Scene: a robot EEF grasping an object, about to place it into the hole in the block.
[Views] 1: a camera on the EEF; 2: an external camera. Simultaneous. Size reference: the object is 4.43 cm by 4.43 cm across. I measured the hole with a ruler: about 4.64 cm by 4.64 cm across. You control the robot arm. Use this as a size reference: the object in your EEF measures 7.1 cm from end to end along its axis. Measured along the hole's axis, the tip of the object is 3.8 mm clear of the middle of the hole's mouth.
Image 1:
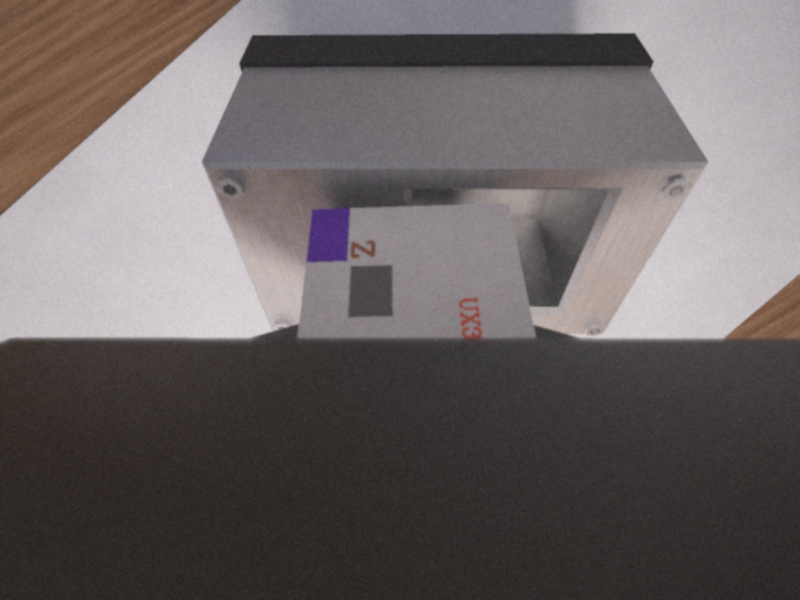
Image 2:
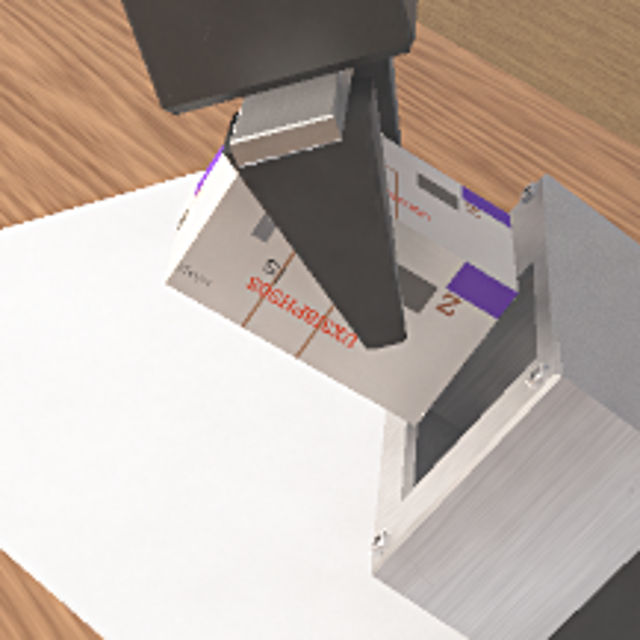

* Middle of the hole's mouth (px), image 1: (496, 261)
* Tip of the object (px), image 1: (410, 265)
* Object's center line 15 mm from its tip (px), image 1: (412, 313)
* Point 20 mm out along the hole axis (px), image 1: (505, 321)
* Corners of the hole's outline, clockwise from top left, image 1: (412, 194), (611, 195), (559, 312), (410, 311)
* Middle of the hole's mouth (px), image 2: (468, 378)
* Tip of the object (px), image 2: (463, 318)
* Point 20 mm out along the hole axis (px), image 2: (403, 332)
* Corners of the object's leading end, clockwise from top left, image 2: (510, 215), (518, 293), (415, 426), (415, 341)
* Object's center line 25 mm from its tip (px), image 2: (380, 269)
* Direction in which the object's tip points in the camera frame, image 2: [0.82, 0.47, 0.31]
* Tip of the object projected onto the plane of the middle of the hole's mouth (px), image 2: (475, 327)
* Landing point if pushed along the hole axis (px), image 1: (410, 254)
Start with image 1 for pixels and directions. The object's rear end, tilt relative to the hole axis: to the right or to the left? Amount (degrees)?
1.4° right
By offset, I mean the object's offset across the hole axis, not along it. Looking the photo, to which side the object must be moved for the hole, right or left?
Right
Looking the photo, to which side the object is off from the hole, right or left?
Left
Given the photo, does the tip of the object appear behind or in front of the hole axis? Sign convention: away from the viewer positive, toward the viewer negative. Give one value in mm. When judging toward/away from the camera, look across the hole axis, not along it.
-5.5
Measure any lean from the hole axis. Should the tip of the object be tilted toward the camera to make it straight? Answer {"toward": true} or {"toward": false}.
{"toward": false}
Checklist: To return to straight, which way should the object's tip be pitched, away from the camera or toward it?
The tip should be pitched 4.7° away from the camera.
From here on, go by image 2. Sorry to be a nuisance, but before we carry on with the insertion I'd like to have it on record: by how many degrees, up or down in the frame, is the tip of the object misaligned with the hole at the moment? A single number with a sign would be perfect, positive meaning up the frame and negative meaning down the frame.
+4.9°
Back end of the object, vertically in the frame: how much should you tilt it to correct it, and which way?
4.9°, up
